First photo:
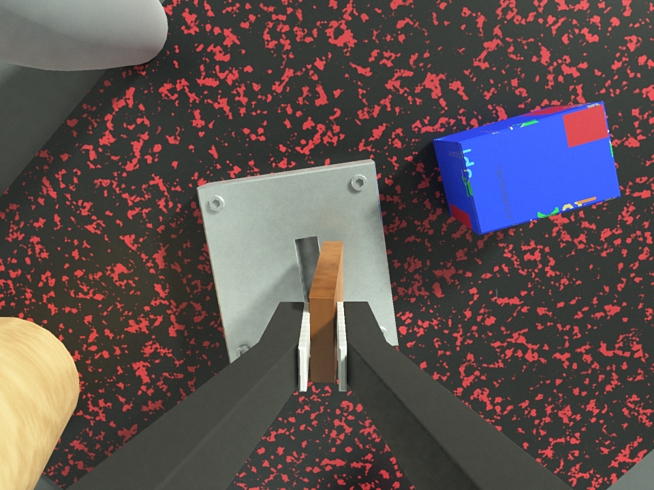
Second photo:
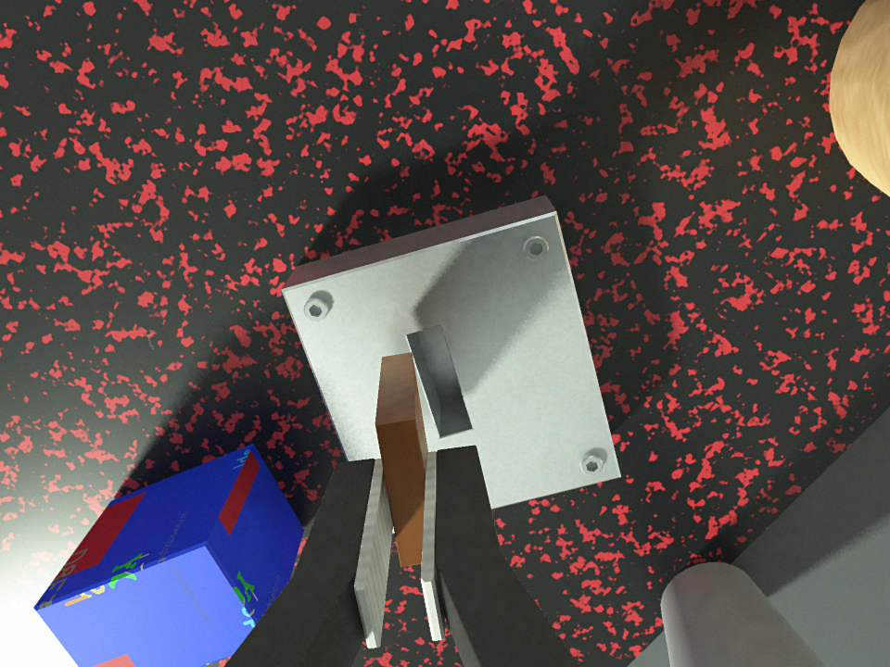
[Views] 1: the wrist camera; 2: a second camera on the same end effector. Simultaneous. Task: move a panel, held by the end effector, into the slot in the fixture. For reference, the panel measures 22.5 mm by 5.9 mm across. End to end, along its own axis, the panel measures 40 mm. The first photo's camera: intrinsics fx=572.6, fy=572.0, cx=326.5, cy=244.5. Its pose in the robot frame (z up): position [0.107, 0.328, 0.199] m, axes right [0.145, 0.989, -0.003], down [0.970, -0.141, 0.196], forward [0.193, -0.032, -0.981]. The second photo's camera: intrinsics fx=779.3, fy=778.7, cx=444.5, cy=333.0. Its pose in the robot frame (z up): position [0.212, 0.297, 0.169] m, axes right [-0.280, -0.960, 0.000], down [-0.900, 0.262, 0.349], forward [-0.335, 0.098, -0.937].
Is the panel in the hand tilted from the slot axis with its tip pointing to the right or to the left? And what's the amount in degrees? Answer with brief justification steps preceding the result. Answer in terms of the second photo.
Tip at [406, 409]
30 mm back along its center line: [407, 467]
If it were straight, that would be at [397, 492]
The difference has a component of 8.6 px to the right
At about 6.33 px/mm, that's 8.6 / 6.33 = 1.4 mm
Its rear end leans asin(1.4 / 30) = 3° that way, so its tip points to the left
=> 3 deg left
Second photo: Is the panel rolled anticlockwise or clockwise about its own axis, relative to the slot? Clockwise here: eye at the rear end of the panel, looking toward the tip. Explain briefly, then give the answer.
Across its tip, its midline runs from [391, 412] to [421, 407]
Matched to the slot, that would run from [391, 414] to [420, 405]
So it's rolled about 8° clockwise
=> clockwise
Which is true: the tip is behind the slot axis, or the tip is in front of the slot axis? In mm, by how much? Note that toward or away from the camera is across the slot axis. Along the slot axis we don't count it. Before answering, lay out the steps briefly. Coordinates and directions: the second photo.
The second photo: tip at [406, 409], slot at [440, 383]
The first photo: tip at [333, 276], slot at [311, 274]
Let g be the gap along the axis, d the offset away from the second photo's camera, and s the offset to the right in the second photo
s ≈ -6.4 mm
In the second photo it looks 5.2 mm out along the axis: 0.41 g + 0.91 d + 0.05 s = 5.2
In the first photo it looks -0.3 mm out along the axis: 0.25 g - 0.97 d - 0.08 s = -0.3
Solving: g = 7.4 mm, d = 2.7 mm
=> 2.7 mm behind
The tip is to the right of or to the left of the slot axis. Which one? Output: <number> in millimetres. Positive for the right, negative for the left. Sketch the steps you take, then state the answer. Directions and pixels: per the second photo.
Tip at [406, 409], slot at [440, 383]
Gap along the axis ≈ 7.5 mm
Pushed straight in, it lands at [408, 393]
Its miss has a component of 31.5 px to the left
Scale that way ≈ 4.92 px/mm
Offset = 31.5 / 4.92 = 6.4 mm
=> -6.4
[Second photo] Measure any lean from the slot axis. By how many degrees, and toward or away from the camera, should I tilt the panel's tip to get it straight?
9 degrees, toward the camera.
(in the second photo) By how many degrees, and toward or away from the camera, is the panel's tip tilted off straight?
9 degrees, away from the camera.
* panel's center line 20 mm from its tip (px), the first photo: [328, 304]
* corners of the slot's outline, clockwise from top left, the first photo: [294, 239], [317, 236], [328, 309], [306, 312]
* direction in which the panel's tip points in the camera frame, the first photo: [0.08, -0.33, 0.94]
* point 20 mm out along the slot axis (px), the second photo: [439, 429]
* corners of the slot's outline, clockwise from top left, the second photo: [406, 335], [440, 325], [472, 429], [439, 437]
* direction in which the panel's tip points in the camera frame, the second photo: [-0.05, -0.21, 0.98]
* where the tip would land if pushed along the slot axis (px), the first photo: [333, 270]
